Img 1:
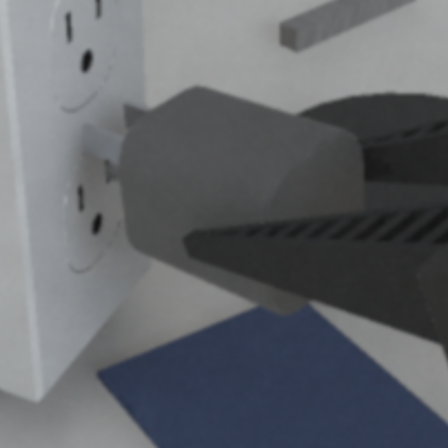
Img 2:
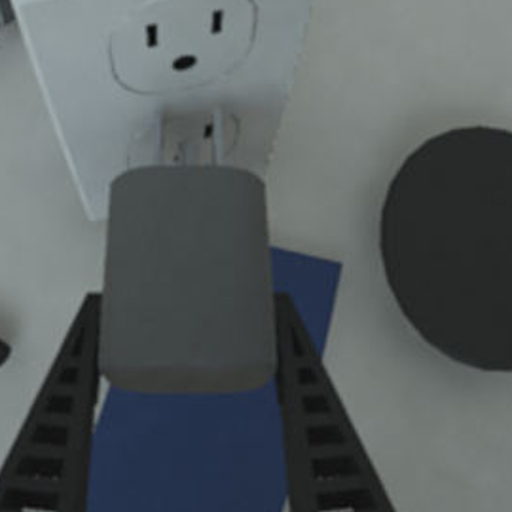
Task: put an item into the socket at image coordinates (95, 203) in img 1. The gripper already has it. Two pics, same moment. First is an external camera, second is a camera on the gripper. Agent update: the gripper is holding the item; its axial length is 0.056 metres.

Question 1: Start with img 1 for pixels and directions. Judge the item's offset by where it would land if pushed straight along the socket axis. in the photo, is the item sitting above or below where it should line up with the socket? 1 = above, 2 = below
1
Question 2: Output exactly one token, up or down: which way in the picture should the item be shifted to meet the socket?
down
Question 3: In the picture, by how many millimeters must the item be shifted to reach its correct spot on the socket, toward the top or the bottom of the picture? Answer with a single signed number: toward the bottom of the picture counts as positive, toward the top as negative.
+13 mm
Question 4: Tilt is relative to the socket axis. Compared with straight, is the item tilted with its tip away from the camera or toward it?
It's tilted with its tip away from the camera.
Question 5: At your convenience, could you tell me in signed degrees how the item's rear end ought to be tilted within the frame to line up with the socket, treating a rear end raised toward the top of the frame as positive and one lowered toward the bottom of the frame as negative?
+6°
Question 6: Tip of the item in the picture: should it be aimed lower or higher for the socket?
lower
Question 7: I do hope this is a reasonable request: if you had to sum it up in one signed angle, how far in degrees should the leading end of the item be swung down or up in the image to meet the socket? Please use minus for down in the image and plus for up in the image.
-6°
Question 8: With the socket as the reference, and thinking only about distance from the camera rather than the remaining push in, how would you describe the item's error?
Closer to the camera than the target
